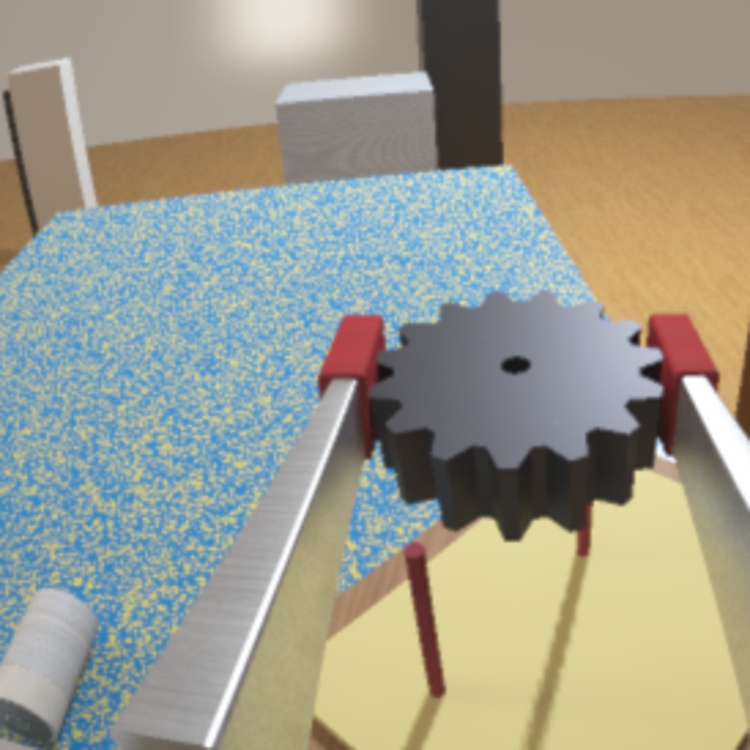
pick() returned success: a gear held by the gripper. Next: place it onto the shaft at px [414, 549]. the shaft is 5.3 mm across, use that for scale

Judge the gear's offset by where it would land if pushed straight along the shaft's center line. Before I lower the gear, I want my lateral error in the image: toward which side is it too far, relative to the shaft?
The right.

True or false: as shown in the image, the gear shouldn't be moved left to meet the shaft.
False

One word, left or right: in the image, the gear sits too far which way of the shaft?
right

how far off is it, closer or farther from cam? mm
closer, 16 mm

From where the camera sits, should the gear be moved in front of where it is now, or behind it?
behind

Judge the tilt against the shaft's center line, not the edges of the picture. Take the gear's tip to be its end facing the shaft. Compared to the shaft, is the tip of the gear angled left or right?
Right.

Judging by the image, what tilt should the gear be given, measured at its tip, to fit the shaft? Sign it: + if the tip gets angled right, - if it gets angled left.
-2°

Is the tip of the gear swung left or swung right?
It's swung right.

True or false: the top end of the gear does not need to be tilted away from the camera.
False
